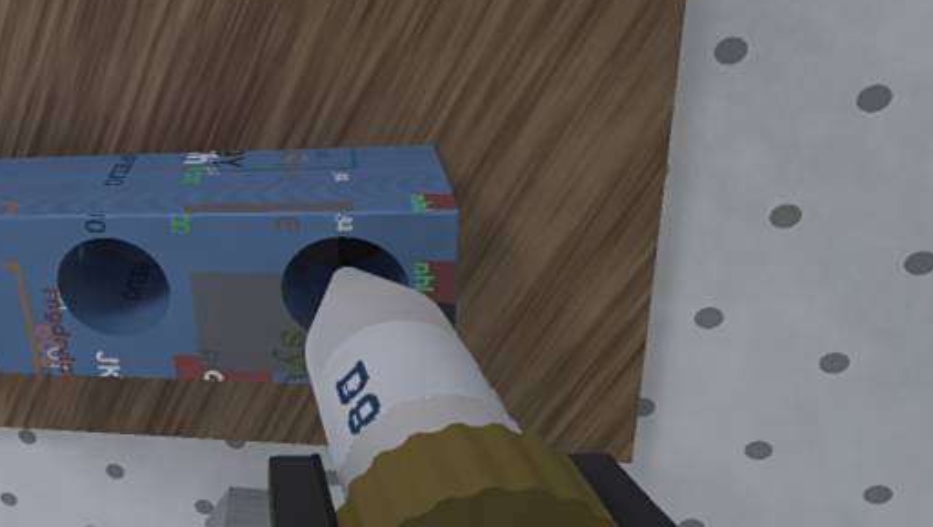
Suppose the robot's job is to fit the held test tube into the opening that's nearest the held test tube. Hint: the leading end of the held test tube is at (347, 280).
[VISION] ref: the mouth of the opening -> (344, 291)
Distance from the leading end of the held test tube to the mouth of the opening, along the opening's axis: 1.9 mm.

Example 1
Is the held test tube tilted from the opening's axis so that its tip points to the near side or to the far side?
far side

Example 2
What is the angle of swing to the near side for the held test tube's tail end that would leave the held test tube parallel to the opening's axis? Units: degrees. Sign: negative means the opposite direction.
-3.3

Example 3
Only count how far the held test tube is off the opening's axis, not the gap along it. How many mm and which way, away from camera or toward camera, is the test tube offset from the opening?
4 mm toward the camera.

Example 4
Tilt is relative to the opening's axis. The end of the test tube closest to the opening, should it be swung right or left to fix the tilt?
It should be swung right.

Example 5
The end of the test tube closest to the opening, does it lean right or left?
It leans left.

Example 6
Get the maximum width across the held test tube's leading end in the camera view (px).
31

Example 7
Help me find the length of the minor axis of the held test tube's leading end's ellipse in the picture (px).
27

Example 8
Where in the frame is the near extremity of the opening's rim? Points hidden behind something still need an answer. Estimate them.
(340, 236)

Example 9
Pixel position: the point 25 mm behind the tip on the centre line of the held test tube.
(381, 355)

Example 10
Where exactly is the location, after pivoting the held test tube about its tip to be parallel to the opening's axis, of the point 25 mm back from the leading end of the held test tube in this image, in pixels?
(353, 363)

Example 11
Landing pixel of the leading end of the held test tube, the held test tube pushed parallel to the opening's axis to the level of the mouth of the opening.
(346, 275)

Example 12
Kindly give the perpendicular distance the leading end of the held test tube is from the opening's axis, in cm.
0.4
